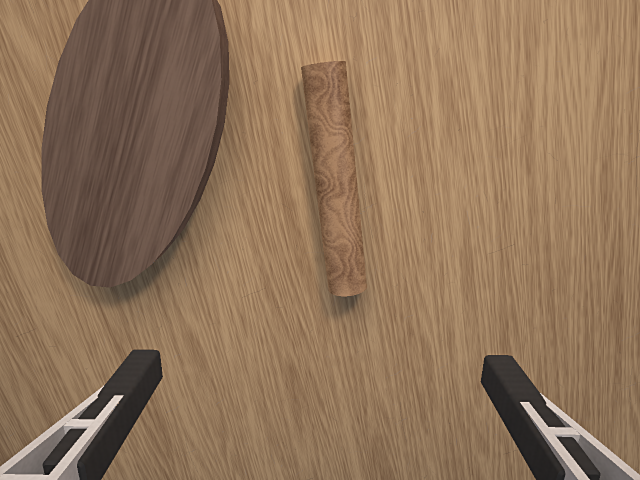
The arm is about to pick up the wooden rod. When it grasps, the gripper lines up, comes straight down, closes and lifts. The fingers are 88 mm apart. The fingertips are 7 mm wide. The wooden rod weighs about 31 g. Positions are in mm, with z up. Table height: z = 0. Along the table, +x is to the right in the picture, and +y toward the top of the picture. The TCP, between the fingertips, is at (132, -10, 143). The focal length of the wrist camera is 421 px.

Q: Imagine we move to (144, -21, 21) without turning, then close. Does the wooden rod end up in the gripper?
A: No

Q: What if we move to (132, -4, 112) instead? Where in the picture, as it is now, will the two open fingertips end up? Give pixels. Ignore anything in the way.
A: (193, 295) and (451, 299)

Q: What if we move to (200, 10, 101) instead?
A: (389, 247) and (638, 251)

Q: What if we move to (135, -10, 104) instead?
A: (209, 302) and (452, 305)

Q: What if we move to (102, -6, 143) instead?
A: (52, 351) and (373, 356)
